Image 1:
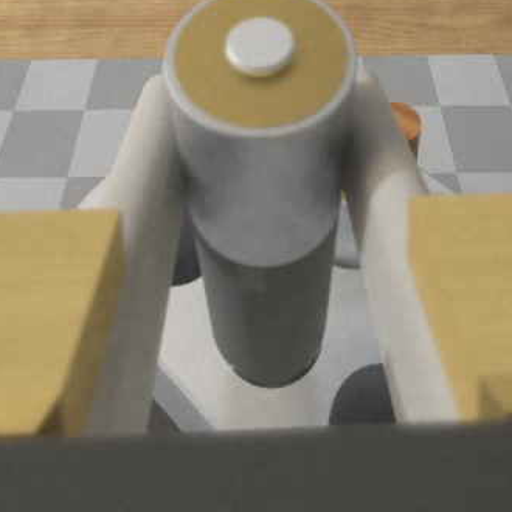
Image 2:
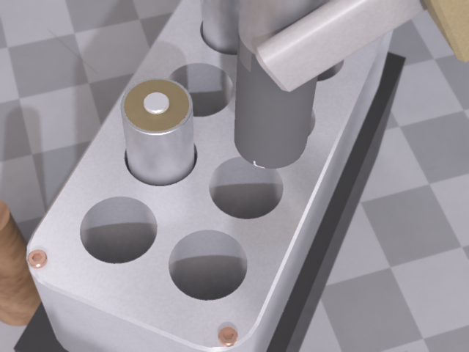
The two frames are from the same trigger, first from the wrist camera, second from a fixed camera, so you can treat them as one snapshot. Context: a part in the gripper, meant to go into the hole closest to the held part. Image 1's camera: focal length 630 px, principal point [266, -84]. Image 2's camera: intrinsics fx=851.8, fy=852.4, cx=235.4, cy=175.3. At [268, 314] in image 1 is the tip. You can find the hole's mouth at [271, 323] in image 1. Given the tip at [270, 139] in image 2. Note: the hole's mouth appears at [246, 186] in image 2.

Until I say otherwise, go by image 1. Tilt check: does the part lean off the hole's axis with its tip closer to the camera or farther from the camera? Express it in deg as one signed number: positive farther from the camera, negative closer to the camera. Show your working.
If it were straight, the part would be seen about 19° from end-on
It's seen about 19° from end-on
Its back end leans 19 - 19 = 0°
So: 0

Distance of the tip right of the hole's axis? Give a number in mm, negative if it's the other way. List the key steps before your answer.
Tip at [268, 314], hole at [271, 323]
Gap along the axis ≈ 20.3 mm
Pushed straight in, it lands at [269, 358]
Its miss has a component of 2.4 px left
Scale that way ≈ 5.47 px/mm
Offset = 2.4 / 5.47 = 0.4 mm
So: -0.4

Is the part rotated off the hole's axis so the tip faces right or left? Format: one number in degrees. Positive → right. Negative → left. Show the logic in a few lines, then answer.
Tip at [268, 314]
50 mm back along its center line: [263, 139]
If it were straight, that would be at [263, 139]
The difference has a component of 0.0 px right
At about 9.14 px/mm, that's 0.0 / 9.14 = 0.0 mm
Its back end leans asin(0.0 / 50) = 0° that way
So: 0

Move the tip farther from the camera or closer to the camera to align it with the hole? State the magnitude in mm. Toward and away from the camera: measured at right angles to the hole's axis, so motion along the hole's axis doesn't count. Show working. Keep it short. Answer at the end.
Image 1: tip at [268, 314], hole at [271, 323]
Image 2: tip at [270, 139], hole at [246, 186]
Let g be the gap along the axis, d the offset away from image 1's camera, and s the offset to the right in image 1
s ≈ -0.4 mm
In image 1 it looks 1.2 mm out along the axis: 0.32 g + 0.95 d = 1.2
In image 2 it looks 12.3 mm out along the axis: 0.53 g - 0.32 d + 0.78 s = 12.3
Solving: g = 20.4 mm, d = -5.6 mm
So: Farther, 5.6 mm
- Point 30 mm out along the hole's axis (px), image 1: [269, 251]
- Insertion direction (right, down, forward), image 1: [0.01, 0.78, 0.63]
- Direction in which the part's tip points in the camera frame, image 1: [0.01, 0.78, 0.63]
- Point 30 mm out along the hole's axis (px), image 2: [250, 120]
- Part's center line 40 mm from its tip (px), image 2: [281, 29]
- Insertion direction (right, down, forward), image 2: [-0.02, 0.54, 0.84]
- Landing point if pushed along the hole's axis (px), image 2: [265, 182]
